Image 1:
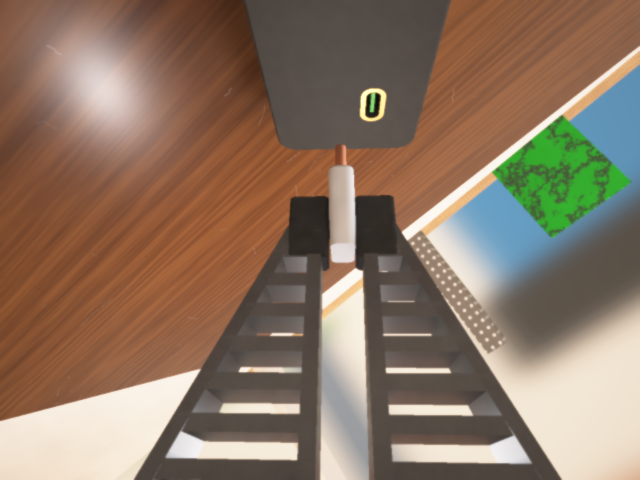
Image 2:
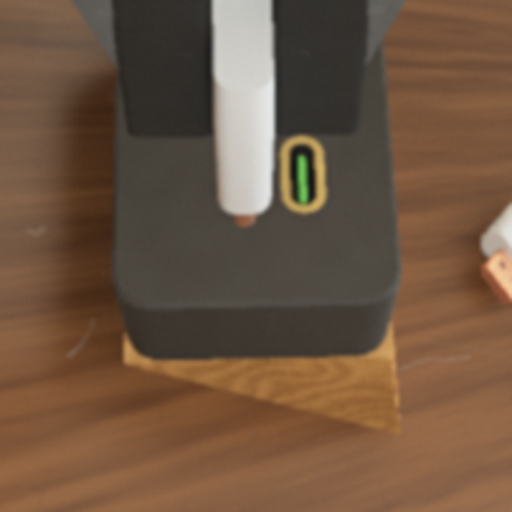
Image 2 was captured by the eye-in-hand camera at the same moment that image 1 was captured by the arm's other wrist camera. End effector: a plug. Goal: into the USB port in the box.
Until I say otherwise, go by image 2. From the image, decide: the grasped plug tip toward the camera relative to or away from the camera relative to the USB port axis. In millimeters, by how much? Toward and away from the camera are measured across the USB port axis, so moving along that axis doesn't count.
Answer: 8.4 mm toward

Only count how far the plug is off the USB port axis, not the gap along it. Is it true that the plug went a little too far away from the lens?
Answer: No
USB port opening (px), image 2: [302, 174]
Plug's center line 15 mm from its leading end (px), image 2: [243, 100]
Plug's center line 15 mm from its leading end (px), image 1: [341, 212]
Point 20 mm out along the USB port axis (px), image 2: [310, 44]
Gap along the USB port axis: 6.9 mm
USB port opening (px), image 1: [372, 105]

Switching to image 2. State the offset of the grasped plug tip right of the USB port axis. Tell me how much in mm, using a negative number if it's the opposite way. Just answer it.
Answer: -6.9
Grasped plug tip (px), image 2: [243, 195]
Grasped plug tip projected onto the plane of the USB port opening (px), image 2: [244, 232]
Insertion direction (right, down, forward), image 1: [0.01, -0.94, 0.35]
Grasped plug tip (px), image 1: [340, 153]
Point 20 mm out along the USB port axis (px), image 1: [375, 186]

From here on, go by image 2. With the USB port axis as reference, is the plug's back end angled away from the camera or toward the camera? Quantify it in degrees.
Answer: 2° toward
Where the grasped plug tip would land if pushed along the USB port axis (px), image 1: [340, 128]
